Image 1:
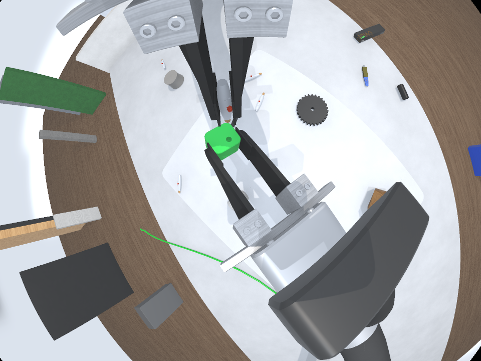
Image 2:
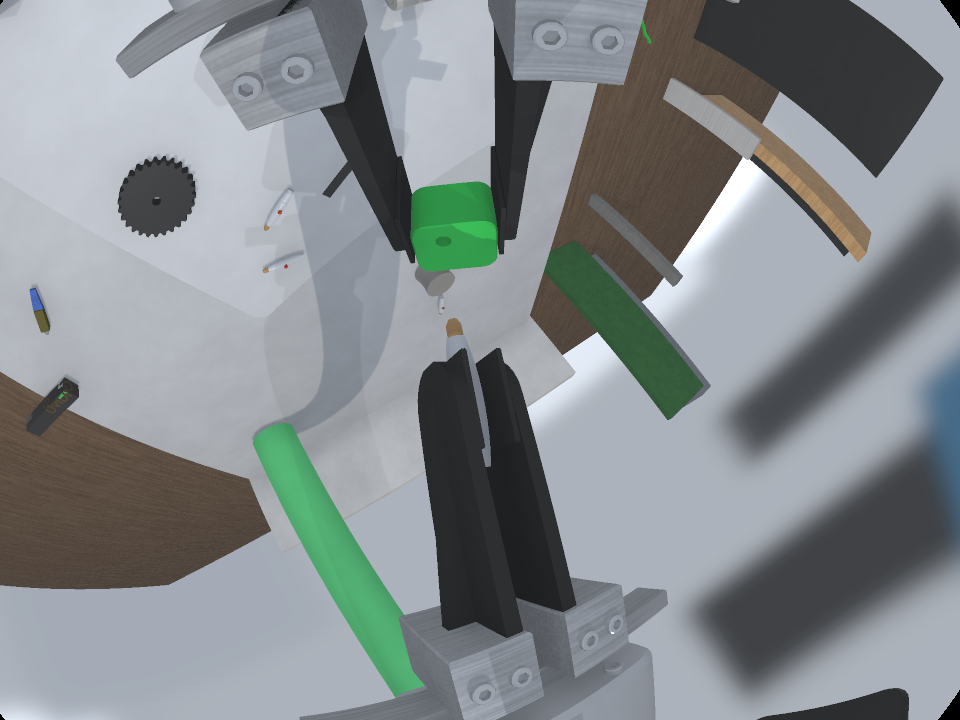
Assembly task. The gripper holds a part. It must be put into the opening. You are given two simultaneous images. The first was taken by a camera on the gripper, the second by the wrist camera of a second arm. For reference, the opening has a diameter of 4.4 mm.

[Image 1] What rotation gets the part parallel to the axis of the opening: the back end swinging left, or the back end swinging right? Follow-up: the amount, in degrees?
Right, 7°

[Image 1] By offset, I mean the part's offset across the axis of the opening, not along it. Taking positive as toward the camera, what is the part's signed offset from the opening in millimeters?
-0.9 mm

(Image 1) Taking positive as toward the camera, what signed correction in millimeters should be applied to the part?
+0.9 mm
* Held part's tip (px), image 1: [227, 121]
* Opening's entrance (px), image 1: [228, 139]
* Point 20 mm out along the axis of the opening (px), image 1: [230, 125]
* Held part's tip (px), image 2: [452, 320]
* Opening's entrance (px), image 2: [443, 241]
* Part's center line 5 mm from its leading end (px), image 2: [456, 339]
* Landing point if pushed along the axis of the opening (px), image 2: [448, 245]
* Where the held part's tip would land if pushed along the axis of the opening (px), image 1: [226, 137]

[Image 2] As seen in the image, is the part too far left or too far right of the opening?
Too far right
